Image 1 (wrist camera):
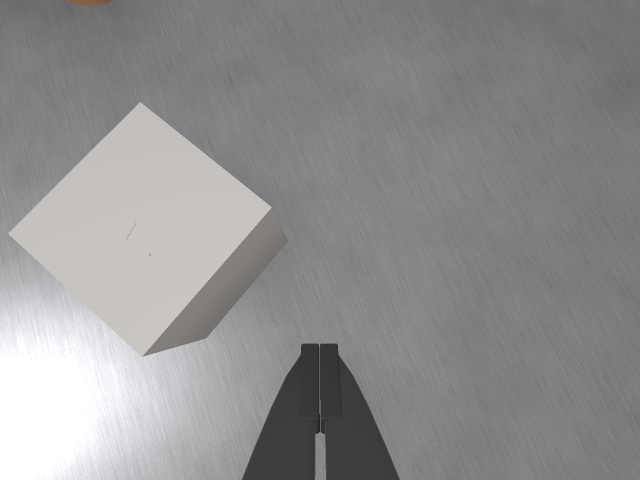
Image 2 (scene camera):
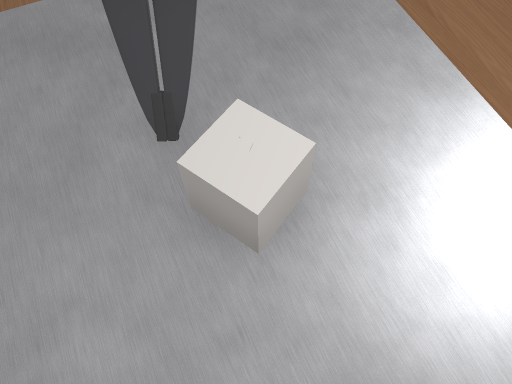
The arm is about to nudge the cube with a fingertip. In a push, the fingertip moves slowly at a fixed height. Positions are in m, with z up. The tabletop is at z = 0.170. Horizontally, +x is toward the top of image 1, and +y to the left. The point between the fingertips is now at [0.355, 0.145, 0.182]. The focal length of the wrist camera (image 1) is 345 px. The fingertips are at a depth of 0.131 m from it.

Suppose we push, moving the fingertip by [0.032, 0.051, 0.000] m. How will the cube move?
It slides, and turns clockwise by about 20° (seen from above).

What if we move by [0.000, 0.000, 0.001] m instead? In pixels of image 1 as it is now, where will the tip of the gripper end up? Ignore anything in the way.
[319, 350]

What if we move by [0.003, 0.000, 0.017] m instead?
[319, 348]

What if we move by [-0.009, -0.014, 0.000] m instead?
[356, 375]

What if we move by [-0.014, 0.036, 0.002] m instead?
[220, 390]

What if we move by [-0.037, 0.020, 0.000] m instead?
[263, 457]
